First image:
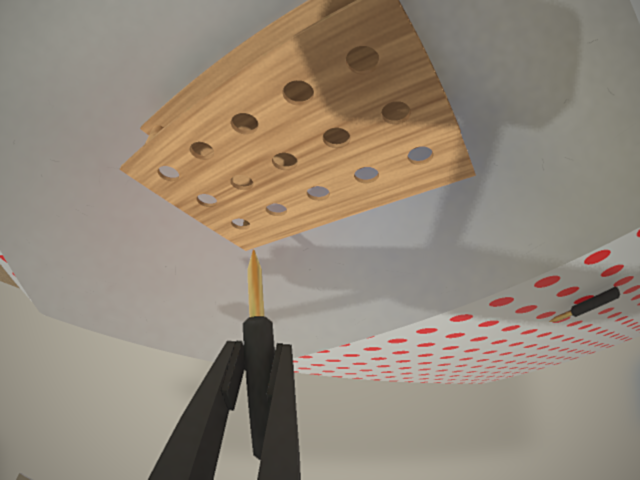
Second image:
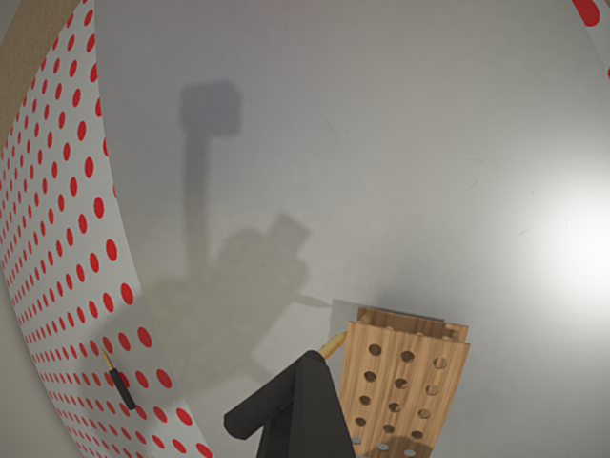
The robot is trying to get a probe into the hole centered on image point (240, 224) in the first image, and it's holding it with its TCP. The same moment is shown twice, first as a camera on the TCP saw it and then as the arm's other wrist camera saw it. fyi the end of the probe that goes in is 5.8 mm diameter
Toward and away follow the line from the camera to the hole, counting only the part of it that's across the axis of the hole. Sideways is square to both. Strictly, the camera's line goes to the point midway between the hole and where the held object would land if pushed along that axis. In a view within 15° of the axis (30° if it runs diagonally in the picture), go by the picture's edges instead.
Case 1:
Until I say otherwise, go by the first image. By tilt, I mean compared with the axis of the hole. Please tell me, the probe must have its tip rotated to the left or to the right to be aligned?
To the right.
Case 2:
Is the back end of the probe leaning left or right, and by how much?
Right, 10°
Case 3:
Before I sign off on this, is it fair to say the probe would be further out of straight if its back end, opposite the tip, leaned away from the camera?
Yes
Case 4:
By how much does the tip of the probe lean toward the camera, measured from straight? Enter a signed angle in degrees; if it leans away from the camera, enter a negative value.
4°
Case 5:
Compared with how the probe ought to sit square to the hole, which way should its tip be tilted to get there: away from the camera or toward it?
Away from the camera
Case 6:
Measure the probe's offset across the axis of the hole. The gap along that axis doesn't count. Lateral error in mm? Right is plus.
6 mm
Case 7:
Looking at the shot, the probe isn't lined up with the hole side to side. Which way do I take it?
Left
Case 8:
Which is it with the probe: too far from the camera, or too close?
Too far from the camera, 16 mm.
